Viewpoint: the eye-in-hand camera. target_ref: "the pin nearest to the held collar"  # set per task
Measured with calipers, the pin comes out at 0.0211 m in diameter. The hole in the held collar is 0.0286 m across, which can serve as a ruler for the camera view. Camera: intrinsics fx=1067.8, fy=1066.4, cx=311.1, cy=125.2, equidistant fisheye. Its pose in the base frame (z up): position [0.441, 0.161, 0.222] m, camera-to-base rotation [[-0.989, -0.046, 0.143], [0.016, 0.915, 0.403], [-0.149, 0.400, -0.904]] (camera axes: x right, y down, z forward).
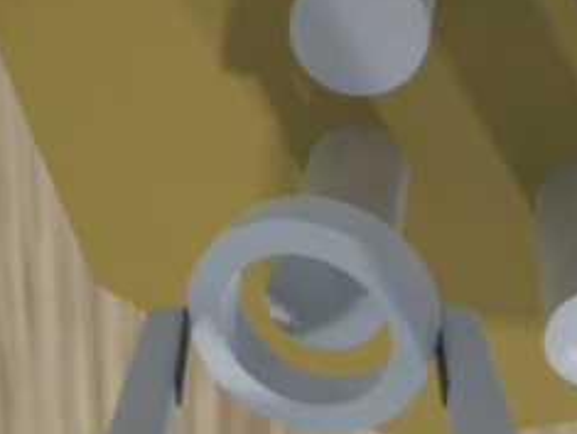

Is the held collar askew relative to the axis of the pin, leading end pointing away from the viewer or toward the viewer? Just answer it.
toward
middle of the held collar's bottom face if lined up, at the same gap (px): (321, 318)
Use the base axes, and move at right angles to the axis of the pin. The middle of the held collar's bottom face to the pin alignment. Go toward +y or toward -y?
+y
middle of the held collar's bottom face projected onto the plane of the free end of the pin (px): (325, 284)
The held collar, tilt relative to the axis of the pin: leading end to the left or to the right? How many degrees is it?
right, 9°
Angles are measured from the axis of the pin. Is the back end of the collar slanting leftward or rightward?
It slants leftward.
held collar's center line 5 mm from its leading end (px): (310, 321)
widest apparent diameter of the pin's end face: 124 px
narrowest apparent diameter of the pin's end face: 102 px
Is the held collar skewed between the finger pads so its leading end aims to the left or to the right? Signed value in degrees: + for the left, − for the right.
-18
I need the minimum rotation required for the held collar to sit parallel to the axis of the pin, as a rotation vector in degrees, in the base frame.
[0, -9, 0]
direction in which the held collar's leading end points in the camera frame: [0.31, -0.39, 0.87]
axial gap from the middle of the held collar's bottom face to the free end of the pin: 6.2 mm
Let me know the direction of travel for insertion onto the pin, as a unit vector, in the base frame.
[0.00, 0.00, -1.00]
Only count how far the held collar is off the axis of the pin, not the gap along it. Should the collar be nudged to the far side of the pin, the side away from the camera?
Yes
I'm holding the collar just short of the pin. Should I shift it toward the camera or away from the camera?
I should shift it away from the camera.
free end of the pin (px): (326, 298)
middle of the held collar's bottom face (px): (320, 304)
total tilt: 9°
